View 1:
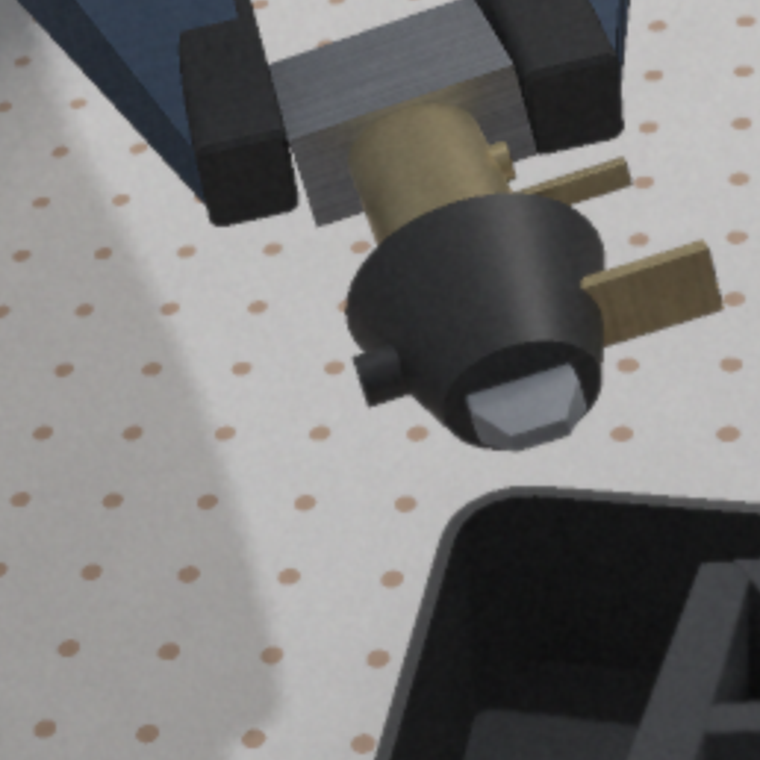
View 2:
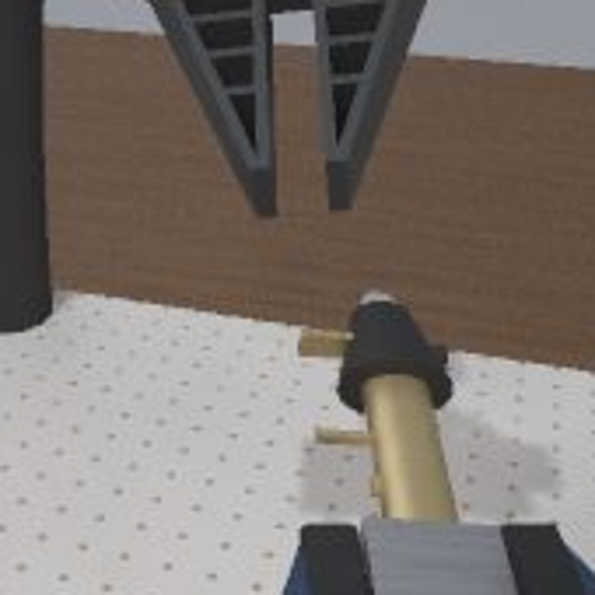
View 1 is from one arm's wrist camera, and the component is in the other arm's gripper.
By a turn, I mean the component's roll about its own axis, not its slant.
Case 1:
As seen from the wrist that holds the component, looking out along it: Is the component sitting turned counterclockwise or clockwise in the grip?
clockwise
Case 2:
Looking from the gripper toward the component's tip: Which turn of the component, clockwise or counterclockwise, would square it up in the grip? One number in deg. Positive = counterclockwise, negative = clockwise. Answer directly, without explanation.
6.3
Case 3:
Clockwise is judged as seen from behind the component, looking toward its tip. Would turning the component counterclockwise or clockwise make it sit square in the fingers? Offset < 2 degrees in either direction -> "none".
counterclockwise
